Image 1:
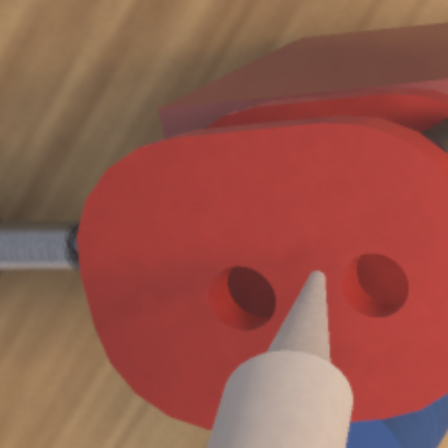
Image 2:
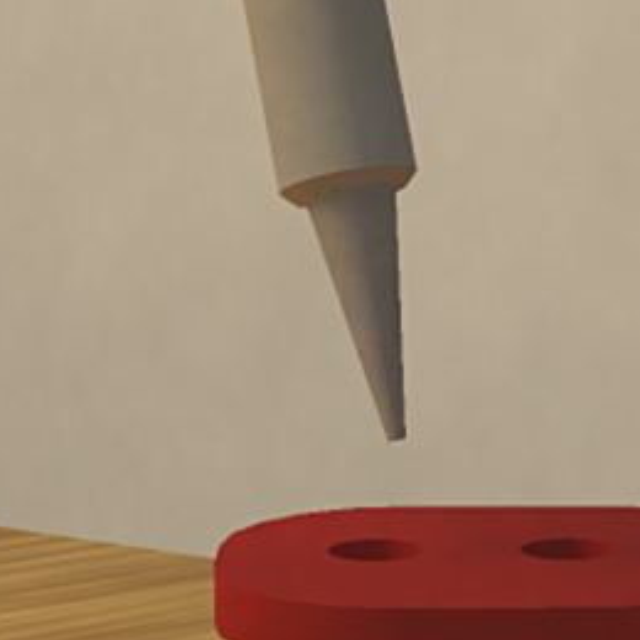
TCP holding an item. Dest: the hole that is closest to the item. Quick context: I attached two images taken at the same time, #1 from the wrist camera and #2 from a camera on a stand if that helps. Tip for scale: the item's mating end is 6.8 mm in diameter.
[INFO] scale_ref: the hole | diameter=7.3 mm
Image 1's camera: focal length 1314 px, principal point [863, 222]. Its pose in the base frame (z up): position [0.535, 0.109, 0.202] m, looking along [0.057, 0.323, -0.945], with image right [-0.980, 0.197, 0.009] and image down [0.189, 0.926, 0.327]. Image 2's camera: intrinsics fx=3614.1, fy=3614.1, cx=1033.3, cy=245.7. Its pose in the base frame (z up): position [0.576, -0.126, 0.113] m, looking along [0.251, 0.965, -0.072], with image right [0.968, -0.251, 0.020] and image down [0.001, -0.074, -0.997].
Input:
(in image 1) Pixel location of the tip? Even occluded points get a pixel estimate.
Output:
[317, 276]
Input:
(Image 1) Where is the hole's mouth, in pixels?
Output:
[375, 285]
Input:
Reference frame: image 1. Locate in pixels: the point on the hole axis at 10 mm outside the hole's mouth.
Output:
[339, 315]
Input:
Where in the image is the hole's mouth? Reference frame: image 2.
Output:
[375, 550]
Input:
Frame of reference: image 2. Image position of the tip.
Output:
[396, 439]
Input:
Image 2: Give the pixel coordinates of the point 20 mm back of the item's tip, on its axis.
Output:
[348, 180]
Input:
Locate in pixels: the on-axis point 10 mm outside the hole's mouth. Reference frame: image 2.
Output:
[376, 421]
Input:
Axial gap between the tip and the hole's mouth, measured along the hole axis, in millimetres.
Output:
9.4 mm
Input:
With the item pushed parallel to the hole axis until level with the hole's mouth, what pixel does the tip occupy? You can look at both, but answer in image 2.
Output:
[396, 562]
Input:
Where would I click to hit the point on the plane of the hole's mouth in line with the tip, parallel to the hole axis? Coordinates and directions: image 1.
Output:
[352, 250]
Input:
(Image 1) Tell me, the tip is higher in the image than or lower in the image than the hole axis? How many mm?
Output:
3.9 mm higher
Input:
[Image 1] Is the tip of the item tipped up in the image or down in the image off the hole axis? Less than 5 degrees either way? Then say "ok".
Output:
Up
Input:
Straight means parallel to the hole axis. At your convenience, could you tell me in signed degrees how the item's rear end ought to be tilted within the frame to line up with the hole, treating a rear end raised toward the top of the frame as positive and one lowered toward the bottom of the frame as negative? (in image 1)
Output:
+16°
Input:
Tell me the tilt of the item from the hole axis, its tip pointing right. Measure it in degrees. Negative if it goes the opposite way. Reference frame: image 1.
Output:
-13
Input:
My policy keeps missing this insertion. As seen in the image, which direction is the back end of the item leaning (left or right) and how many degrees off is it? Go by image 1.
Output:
Right, 13 degrees
